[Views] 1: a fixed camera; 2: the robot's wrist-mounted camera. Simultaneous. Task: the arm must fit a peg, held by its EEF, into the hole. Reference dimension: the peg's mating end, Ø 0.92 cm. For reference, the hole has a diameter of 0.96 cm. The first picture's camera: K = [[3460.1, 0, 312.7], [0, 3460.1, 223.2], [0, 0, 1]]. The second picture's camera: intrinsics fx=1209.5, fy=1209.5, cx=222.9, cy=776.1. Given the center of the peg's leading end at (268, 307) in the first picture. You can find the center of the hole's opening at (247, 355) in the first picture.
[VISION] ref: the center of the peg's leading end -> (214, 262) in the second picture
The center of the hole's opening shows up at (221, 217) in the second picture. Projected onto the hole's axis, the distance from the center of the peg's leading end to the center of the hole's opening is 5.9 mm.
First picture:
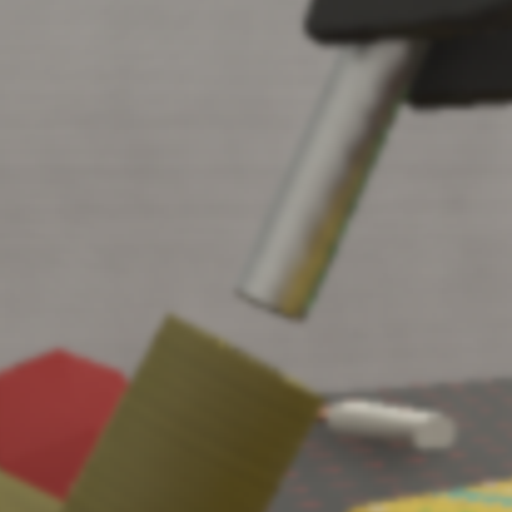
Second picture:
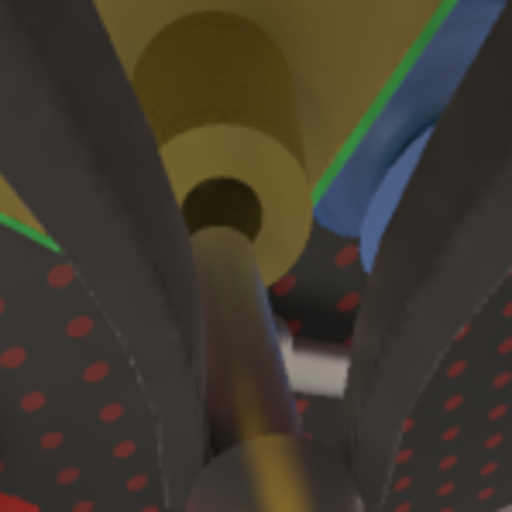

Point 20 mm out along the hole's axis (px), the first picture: (330, 201)
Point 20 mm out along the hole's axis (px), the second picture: (229, 321)
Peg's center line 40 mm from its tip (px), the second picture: (271, 505)
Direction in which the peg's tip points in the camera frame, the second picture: [-0.14, -0.81, 0.57]
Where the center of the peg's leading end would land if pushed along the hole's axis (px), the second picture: (212, 233)
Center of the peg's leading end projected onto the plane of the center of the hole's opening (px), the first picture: (243, 353)

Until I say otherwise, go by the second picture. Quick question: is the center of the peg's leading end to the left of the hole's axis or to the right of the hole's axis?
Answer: Left

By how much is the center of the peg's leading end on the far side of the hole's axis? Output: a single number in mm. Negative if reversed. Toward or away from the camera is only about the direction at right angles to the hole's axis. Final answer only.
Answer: 1.8

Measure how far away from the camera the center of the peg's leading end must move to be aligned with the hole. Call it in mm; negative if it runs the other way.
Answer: -1.8

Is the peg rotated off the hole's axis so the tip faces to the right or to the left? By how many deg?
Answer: Left, 5°

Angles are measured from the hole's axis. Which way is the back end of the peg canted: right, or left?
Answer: It's canted right.
